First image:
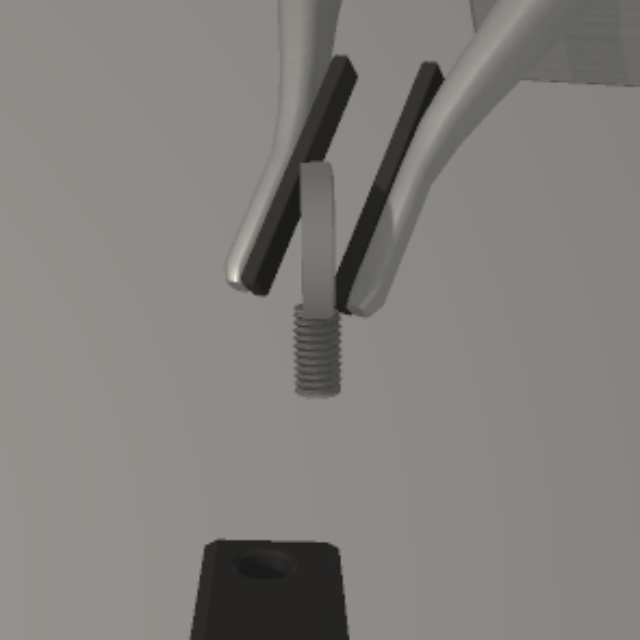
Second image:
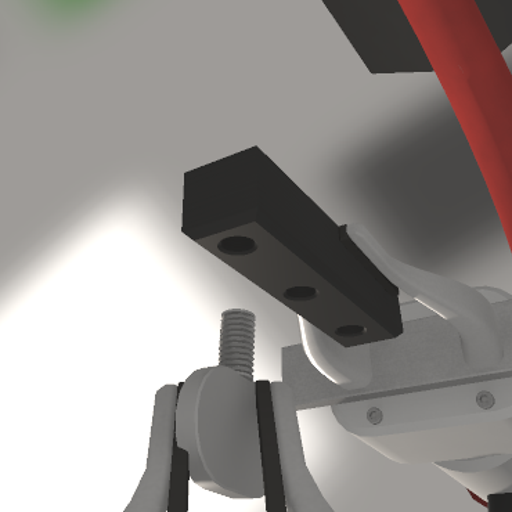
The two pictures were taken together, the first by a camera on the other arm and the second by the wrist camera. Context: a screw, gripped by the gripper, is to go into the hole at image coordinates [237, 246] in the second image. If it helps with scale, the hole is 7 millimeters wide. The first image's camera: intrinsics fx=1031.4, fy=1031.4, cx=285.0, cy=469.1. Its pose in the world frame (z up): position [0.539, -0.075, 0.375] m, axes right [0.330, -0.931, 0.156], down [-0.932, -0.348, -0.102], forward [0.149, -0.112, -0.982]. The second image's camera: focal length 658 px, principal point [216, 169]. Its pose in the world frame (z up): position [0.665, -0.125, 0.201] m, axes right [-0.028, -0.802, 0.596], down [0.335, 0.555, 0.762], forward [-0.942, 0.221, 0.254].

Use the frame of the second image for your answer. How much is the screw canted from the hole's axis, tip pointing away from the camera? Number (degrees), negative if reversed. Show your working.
Tip at [238, 315]
20 mm back along its center line: [231, 439]
If it were straight, that would be at [239, 440]
The difference has a component of 0.1 px nearer to the camera
At about 1.55 px/mm, that's 0.1 / 1.55 = 0.1 mm
Its rear end leans asin(0.1 / 20) = 0° that way
=> 0
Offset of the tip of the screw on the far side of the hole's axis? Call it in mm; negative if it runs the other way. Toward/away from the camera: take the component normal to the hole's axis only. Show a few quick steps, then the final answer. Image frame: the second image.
The second image: tip at [238, 315], hole at [237, 246]
The first image: tip at [317, 392], hole at [264, 563]
Let g be the gap along the axis, d the offset away from the second image's camera, and s the offset to the right in the second image
s ≈ 0.1 mm
In the second image it looks 11.6 mm out along the axis: 0.88 g + 0.47 d = 11.6
In the first image it looks 21.5 mm out along the axis: 0.89 g - 0.39 d - 0.25 s = 21.5
Solving: g = 19.2 mm, d = -11.3 mm
=> -11.3
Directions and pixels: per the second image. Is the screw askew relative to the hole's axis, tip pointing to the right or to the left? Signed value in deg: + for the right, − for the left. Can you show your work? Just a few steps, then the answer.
Tip at [238, 315]
20 mm back along its center line: [231, 439]
If it were straight, that would be at [239, 440]
The difference has a component of 7.3 px to the left
At about 6.61 px/mm, that's 7.3 / 6.61 = 1.1 mm
Its rear end leans asin(1.1 / 20) = 3° that way, so its tip points to the right
=> 3
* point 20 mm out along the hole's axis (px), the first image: [268, 410]
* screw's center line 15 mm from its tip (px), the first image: [316, 272]
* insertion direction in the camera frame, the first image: [-0.03, 0.92, 0.38]
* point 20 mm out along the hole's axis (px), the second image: [238, 343]
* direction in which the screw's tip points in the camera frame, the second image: [0.07, -0.82, 0.57]
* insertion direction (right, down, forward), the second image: [0.01, -0.82, 0.57]
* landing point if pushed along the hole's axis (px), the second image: [237, 216]
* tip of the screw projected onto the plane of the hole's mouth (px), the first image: [312, 531]
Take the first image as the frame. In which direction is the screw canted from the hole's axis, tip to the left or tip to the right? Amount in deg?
right, 3°
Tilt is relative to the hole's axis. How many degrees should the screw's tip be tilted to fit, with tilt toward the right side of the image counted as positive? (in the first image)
-3°
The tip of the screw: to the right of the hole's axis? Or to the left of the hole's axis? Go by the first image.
right
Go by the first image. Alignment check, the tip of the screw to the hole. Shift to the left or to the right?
left
